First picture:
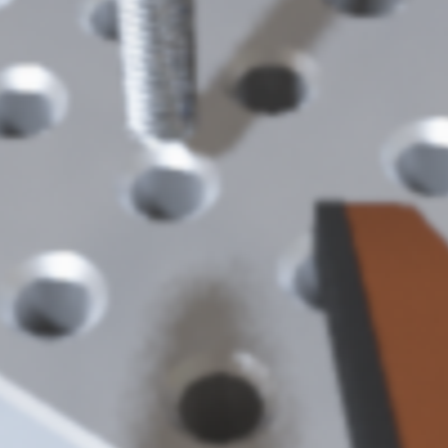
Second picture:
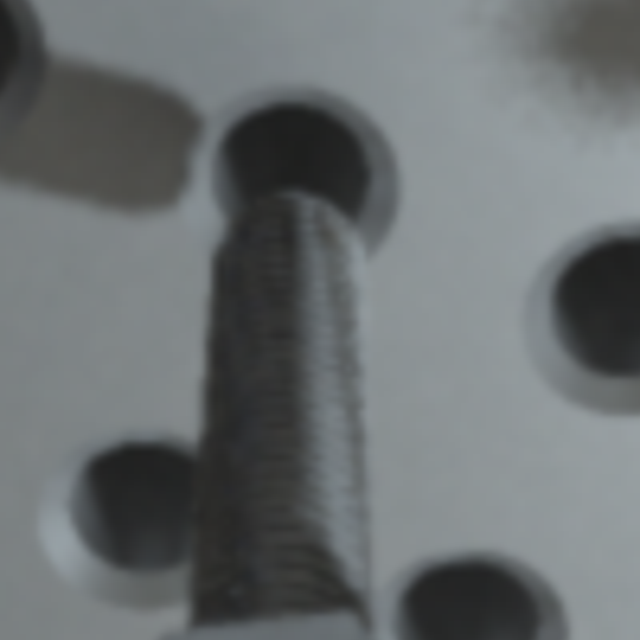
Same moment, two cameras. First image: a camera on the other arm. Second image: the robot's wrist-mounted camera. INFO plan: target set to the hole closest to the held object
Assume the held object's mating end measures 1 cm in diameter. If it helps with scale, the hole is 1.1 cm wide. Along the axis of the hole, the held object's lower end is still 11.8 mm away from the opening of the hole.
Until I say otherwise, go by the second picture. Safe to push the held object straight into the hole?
Yes. It's lined up and straight, so push it straight in.
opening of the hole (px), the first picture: (167, 183)
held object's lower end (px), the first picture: (163, 124)
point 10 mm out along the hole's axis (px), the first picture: (164, 133)
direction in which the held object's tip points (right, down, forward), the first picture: [0.08, 0.71, 0.70]
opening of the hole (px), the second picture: (290, 189)
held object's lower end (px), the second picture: (288, 261)
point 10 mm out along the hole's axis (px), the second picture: (288, 250)
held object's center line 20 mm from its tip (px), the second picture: (285, 402)
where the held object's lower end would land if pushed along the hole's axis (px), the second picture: (290, 189)
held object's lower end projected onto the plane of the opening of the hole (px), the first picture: (167, 183)
